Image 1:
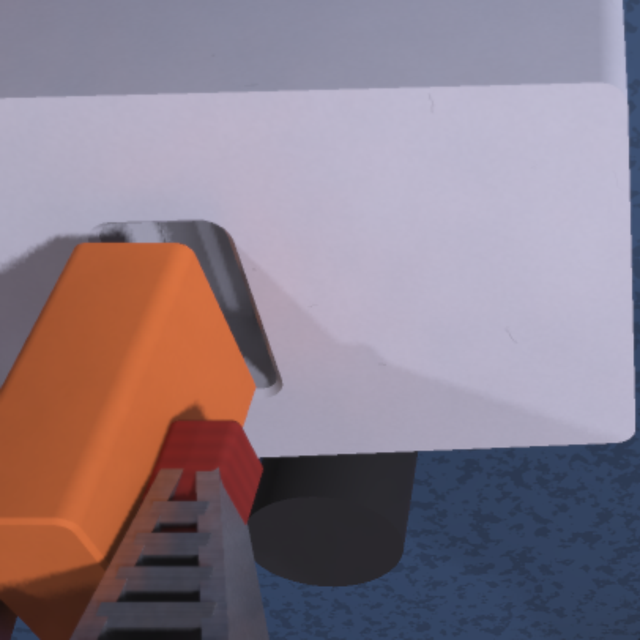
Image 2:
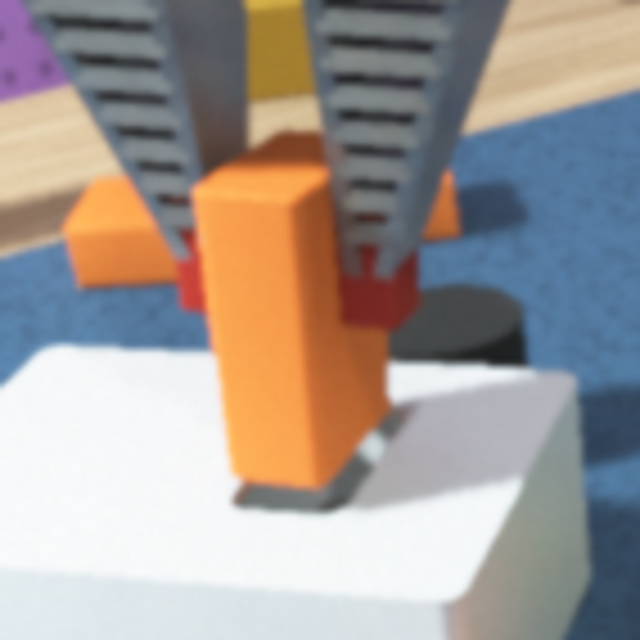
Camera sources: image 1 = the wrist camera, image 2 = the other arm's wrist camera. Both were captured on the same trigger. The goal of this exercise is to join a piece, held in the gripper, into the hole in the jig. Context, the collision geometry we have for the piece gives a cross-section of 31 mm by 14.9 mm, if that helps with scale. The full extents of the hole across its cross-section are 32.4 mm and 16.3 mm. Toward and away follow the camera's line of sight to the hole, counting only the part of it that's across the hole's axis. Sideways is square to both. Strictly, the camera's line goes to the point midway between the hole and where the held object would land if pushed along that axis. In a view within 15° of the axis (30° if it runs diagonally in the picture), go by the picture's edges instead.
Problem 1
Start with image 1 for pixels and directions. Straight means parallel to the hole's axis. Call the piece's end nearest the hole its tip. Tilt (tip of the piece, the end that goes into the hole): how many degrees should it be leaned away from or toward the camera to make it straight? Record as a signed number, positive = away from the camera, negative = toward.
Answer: 6°
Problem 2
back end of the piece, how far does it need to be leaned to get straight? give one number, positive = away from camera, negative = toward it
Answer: -6°
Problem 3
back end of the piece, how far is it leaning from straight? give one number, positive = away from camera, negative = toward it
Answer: +6°
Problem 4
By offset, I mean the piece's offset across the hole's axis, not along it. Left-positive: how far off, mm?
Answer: 2.1 mm
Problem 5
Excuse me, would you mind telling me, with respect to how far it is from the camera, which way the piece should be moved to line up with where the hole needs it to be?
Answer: Farther from the camera
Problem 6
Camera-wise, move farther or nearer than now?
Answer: Farther
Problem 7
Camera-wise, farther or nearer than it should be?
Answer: Nearer
